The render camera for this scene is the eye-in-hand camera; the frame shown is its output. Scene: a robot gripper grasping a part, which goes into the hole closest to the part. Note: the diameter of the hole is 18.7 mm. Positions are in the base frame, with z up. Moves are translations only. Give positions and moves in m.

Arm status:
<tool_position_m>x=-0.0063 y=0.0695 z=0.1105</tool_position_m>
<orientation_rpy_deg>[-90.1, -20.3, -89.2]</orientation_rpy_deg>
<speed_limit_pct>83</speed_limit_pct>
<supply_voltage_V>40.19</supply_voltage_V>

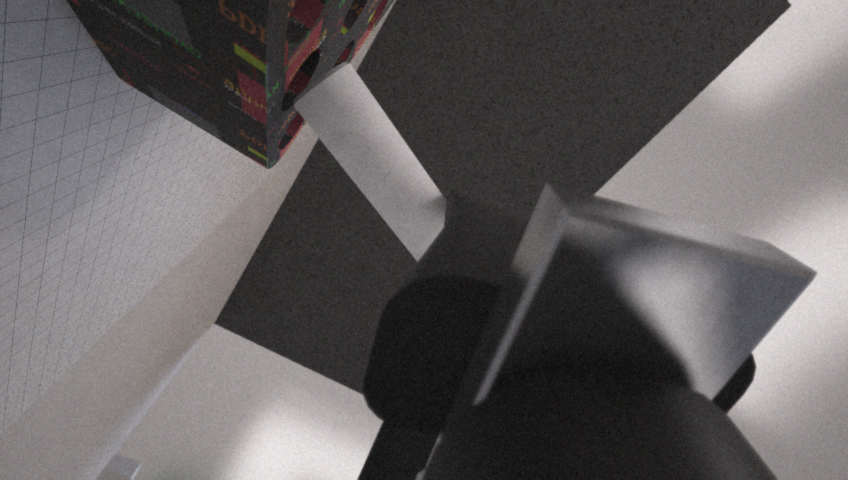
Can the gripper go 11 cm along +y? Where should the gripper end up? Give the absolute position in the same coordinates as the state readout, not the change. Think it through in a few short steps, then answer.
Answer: Now at x=-0.0063 y=0.0695 z=0.1105
Move by x=0.0000 y=0.1100 z=0.0000
x: -0.0063 + 0.0000 = -0.0063
y: 0.0695 + 0.1100 = 0.1795
z: 0.1105 + 0.0000 = 0.1105
So: x=-0.0063 y=0.1795 z=0.1105
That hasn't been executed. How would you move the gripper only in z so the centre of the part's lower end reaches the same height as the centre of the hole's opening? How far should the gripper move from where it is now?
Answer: x=0.0000 y=0.0000 z=-0.0042
